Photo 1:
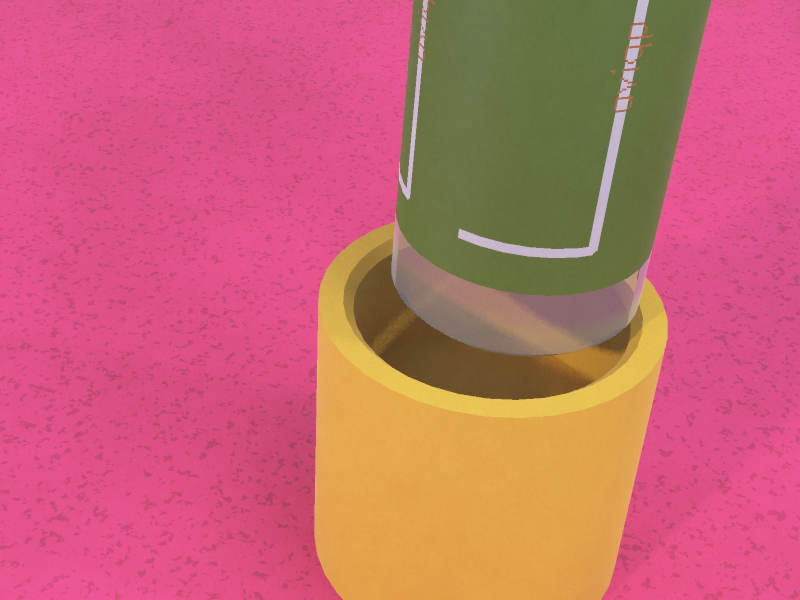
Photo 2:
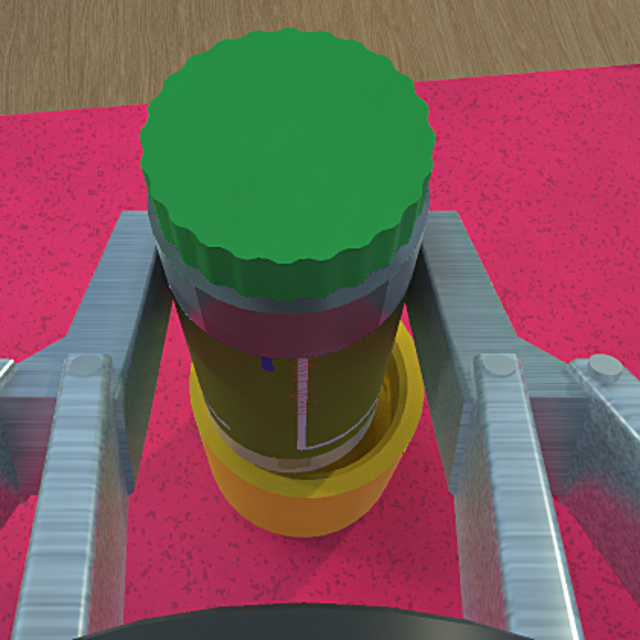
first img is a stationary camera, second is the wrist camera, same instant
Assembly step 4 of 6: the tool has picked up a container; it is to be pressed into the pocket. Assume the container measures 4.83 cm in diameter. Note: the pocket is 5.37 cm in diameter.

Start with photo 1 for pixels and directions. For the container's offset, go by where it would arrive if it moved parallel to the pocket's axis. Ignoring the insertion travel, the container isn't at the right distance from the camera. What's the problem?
It's too far from the camera.
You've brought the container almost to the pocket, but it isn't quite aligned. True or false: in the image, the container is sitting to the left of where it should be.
False
